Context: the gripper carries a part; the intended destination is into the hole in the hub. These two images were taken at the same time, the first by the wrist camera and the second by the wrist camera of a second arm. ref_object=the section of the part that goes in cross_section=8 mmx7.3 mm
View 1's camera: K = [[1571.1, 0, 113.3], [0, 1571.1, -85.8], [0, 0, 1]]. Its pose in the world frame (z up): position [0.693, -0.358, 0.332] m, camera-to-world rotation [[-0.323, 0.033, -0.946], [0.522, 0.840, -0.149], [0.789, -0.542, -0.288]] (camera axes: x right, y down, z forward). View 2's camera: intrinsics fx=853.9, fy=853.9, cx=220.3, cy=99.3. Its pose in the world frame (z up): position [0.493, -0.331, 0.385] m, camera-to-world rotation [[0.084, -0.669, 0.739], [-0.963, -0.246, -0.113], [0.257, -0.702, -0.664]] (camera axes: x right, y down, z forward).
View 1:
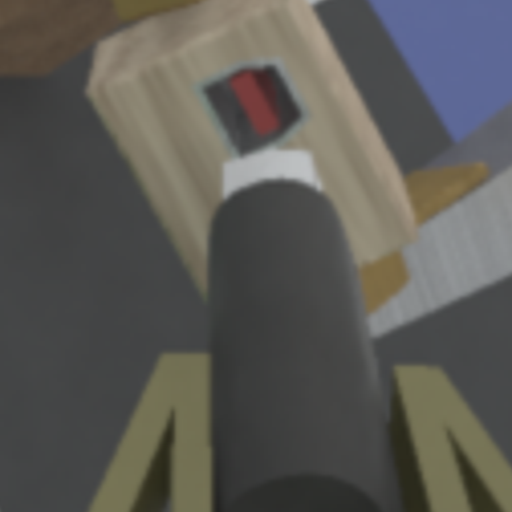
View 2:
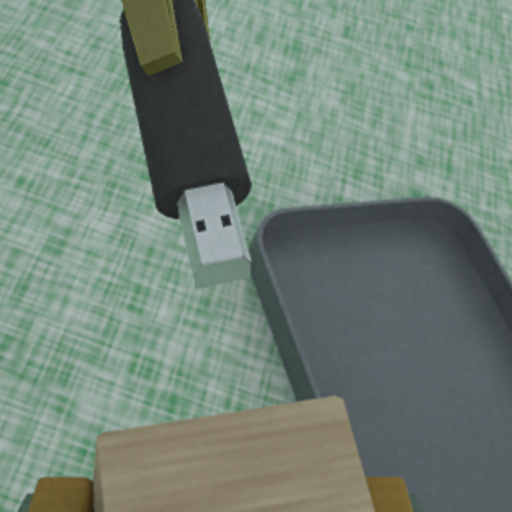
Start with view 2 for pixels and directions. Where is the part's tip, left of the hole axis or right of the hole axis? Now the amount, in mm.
0 mm
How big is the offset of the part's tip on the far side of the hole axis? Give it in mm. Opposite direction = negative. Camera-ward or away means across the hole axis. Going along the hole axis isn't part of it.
-1
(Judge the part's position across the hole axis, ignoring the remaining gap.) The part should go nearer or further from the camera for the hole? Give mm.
Further, 1 mm.
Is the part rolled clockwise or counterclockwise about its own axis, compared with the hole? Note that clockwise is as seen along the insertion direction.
clockwise
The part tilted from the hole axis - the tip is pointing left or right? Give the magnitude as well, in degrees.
2° right
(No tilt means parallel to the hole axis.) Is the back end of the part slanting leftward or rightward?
It slants leftward.
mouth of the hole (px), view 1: x=255, y=106
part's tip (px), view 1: x=278, y=191
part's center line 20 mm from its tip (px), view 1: x=289, y=311
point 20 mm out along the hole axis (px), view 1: x=261, y=190
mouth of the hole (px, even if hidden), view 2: x=259, y=426
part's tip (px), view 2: x=223, y=272
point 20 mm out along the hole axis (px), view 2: x=226, y=279
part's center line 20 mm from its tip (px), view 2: x=193, y=153
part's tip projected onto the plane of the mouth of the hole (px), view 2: x=256, y=424
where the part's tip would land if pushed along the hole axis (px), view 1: x=269, y=106
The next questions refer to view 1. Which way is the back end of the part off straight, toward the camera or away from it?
Away from the camera, by 2°.
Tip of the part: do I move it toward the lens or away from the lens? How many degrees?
Away from the lens, 2°
